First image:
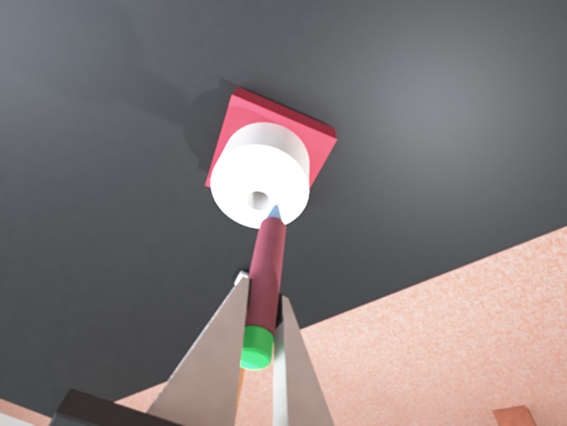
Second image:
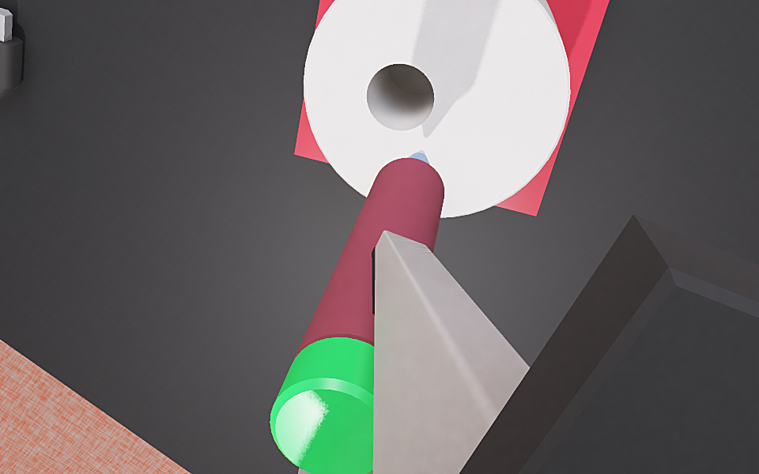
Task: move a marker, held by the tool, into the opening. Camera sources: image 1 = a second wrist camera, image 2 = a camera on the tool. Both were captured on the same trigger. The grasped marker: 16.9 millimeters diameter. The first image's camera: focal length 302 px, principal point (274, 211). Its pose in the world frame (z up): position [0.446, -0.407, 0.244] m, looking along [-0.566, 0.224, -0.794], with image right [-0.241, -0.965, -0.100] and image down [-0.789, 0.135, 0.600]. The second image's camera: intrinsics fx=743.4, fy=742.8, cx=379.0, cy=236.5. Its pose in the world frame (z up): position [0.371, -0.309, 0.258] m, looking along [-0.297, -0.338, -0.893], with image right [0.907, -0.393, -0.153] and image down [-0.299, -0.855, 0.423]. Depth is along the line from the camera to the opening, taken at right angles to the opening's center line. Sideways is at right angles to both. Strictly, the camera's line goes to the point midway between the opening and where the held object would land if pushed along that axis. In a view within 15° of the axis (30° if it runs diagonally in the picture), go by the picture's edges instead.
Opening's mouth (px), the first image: (258, 201)
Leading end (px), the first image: (277, 201)
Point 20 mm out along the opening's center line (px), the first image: (254, 217)
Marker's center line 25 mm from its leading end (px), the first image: (273, 223)
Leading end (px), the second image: (421, 153)
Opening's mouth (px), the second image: (400, 97)
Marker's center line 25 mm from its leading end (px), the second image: (410, 186)
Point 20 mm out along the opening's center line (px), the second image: (389, 118)
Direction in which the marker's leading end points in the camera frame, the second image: [0.15, -0.42, 0.89]
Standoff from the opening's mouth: 5.5 mm
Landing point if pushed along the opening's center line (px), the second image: (423, 146)
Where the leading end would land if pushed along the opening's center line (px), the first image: (277, 197)
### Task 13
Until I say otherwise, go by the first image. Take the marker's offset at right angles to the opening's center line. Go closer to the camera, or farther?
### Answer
Farther.
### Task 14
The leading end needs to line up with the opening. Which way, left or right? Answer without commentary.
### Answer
Left
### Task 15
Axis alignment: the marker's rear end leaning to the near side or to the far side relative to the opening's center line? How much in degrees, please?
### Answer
0°
